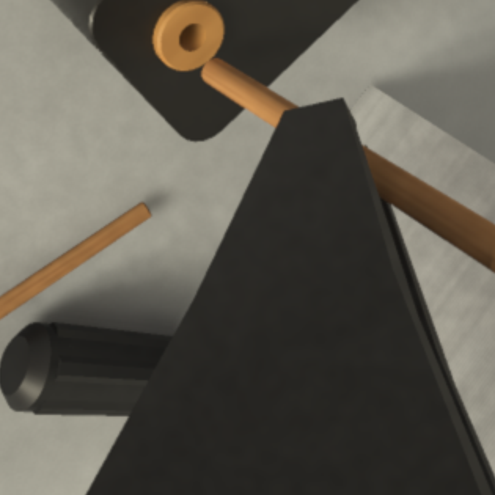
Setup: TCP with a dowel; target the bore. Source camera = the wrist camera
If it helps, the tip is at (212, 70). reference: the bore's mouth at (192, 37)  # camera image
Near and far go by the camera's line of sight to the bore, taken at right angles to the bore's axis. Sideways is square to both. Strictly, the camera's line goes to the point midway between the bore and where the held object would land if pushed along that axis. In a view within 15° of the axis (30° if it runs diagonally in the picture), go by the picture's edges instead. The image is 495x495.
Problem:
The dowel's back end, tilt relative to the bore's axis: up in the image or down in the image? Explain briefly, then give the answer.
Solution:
Tip at (212, 70)
50 mm back along its center line: (460, 226)
If it were straight, that would be at (440, 258)
The difference has a component of 37.3 px up in the image
At about 9.55 px/mm, that's 37.3 / 9.55 = 3.9 mm
Its back end leans asin(3.9 / 50) = 4° that way, so its tip points down in the image
Answer: Up
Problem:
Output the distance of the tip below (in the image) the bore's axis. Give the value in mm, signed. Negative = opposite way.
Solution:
2.0
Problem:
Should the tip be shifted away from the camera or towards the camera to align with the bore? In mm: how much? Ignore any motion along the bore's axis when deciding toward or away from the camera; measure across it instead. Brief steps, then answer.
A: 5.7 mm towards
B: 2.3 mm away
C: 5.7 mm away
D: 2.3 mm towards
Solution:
Tip at (212, 70), bore at (192, 37)
Gap along the axis ≈ 1.6 mm
Pushed straight in, it lands at (207, 66)
Its miss has a component of 29.6 px away from the camera
Scale that way ≈ 5.21 px/mm
Offset = 29.6 / 5.21 = 5.7 mm
Answer: A
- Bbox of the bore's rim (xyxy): [178, 23, 206, 51]
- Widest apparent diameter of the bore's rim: 30 px
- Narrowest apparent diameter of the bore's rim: 25 px
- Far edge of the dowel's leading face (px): (218, 75)
